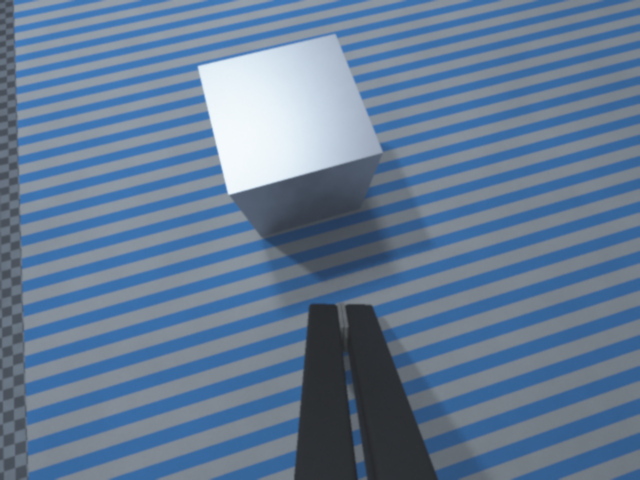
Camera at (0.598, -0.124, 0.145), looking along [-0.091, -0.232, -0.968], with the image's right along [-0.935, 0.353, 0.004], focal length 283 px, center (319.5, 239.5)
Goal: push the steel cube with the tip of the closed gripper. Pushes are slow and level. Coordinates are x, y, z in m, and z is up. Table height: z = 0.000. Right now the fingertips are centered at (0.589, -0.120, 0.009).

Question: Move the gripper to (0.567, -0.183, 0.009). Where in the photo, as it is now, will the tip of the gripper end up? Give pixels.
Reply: (333, 182)

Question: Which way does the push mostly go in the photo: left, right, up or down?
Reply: up

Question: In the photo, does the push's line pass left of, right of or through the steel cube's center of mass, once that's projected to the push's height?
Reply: Right of it

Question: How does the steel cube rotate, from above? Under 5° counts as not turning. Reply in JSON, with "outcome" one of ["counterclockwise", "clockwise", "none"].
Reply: {"outcome": "counterclockwise"}

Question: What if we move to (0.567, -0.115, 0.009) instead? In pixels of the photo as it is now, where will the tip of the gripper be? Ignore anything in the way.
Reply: (386, 307)

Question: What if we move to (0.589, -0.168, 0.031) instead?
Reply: (301, 206)
